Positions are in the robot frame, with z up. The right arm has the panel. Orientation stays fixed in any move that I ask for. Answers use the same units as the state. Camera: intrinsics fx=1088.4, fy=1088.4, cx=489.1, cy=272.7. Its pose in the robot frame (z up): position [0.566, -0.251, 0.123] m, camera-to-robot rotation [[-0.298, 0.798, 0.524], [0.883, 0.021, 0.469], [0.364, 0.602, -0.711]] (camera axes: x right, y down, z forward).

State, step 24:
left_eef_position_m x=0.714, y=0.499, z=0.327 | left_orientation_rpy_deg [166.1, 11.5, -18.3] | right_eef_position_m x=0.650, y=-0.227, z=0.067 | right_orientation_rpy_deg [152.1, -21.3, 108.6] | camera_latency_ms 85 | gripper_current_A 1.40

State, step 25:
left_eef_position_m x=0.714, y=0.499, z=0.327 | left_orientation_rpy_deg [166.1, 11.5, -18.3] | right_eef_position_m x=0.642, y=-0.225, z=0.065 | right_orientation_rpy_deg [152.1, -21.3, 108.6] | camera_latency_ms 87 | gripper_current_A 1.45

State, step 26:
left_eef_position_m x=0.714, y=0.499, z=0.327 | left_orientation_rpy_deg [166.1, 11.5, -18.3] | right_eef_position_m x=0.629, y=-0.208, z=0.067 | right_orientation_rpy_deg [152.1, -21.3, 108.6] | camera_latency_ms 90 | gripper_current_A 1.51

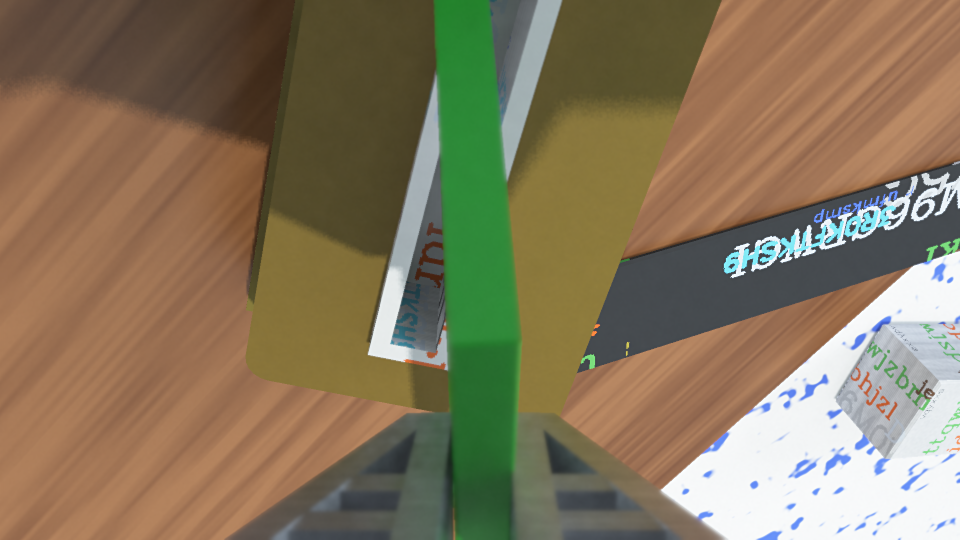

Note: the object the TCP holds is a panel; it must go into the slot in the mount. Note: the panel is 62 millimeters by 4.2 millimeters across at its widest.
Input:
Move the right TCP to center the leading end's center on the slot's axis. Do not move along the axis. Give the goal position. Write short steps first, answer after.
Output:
Now at x=0.629, y=-0.208, z=0.067
Move by x=-0.003, y=0.000, z=0.000
x: 0.629 - 0.003 = 0.626
y: -0.208 + 0.000 = -0.208
z: 0.067 + 0.000 = 0.067
Answer: x=0.626, y=-0.208, z=0.067

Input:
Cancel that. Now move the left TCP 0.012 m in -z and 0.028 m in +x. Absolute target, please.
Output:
x=0.742, y=0.499, z=0.315

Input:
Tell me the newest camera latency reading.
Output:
90 ms
